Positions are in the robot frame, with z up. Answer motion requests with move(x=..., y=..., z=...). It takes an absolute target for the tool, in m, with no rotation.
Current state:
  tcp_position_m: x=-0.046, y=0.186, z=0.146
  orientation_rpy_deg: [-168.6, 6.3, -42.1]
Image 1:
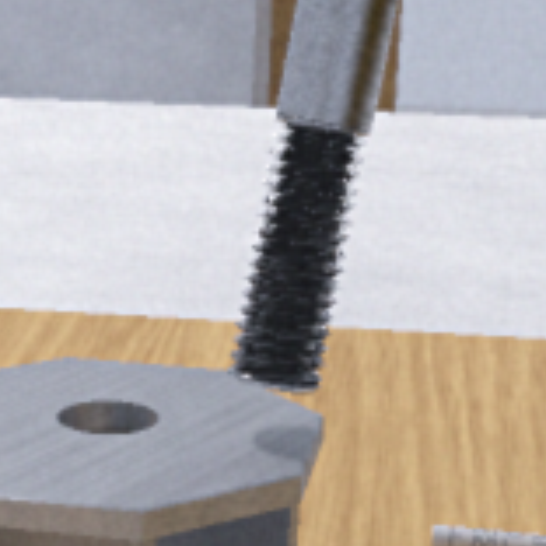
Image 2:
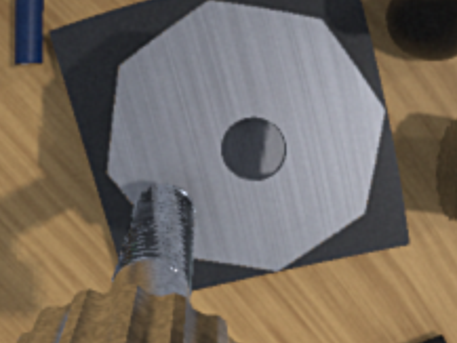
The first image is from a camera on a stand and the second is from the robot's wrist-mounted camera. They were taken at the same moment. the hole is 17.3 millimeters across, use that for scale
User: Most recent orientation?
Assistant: [-168.6, 6.3, -42.1]

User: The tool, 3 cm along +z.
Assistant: move(x=-0.046, y=0.186, z=0.176)
